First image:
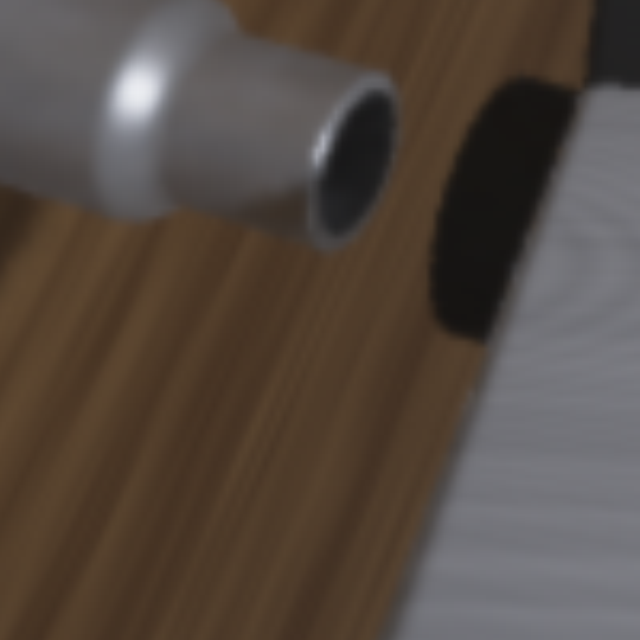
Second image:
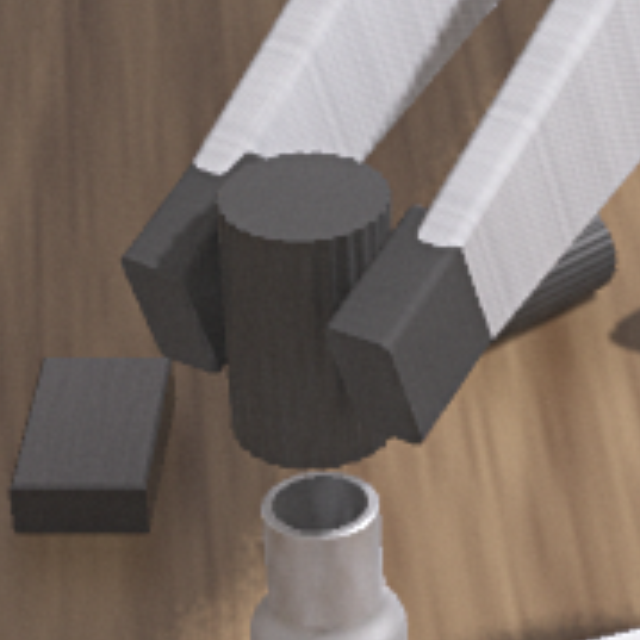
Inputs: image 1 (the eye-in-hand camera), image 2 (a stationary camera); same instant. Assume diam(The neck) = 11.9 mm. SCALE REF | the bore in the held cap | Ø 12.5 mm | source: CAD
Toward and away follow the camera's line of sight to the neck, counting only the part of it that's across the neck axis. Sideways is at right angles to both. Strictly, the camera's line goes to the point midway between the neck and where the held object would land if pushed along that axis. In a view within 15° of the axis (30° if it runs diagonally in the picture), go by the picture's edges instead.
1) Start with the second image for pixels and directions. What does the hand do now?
It's lined up and straight, so slide it straight on.
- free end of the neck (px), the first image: [358, 162]
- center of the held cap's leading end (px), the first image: [490, 203]
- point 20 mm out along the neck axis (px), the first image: [636, 245]
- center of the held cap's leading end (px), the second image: [315, 422]
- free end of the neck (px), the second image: [320, 503]
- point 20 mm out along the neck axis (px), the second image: [308, 336]
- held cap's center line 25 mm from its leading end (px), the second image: [304, 207]
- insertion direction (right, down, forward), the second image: [0.01, 0.83, 0.55]
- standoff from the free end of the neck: 9.8 mm
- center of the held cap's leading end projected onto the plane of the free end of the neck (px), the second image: [320, 502]
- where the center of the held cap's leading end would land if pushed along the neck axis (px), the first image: [357, 163]
